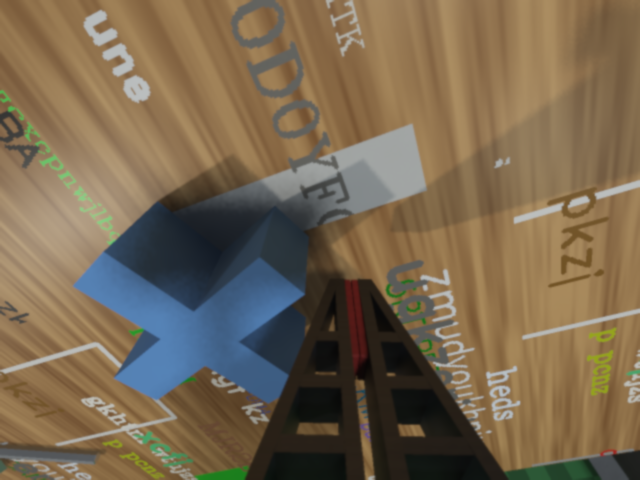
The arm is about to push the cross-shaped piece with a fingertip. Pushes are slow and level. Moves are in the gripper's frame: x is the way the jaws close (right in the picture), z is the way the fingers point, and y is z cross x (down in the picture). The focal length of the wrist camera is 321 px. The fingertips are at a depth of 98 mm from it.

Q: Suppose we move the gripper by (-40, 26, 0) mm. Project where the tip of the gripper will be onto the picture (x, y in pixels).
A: (229, 346)

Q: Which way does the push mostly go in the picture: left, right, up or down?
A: left

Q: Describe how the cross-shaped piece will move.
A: It slides, and turns clockwise by about 20° (seen from above).

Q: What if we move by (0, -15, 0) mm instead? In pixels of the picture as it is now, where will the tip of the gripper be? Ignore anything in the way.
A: (353, 249)

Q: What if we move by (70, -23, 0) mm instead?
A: (615, 229)

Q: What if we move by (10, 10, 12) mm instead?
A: (373, 289)

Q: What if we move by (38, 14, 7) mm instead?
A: (453, 309)
